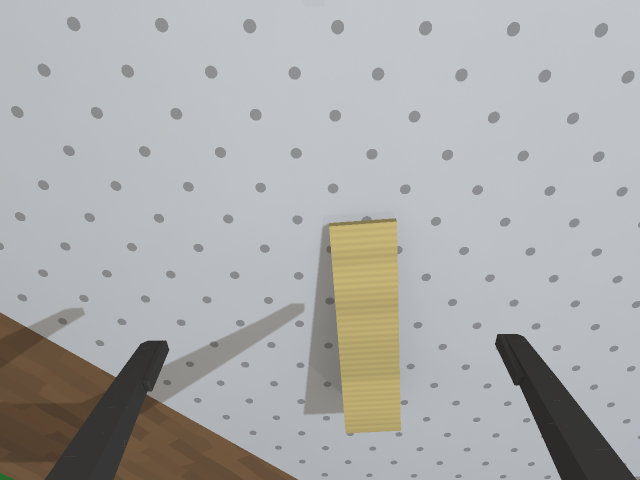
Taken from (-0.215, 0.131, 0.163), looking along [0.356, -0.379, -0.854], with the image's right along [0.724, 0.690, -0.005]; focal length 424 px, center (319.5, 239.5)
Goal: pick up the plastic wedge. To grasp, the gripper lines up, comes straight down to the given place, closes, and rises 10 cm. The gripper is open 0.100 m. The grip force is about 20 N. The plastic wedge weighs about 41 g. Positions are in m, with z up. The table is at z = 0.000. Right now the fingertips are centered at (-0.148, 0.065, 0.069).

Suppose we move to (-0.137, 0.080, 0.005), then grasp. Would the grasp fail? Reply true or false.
true

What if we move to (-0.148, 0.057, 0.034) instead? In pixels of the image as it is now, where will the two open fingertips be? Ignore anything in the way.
(184, 289) and (445, 284)

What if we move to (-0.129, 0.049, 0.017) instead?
(221, 299) and (448, 295)
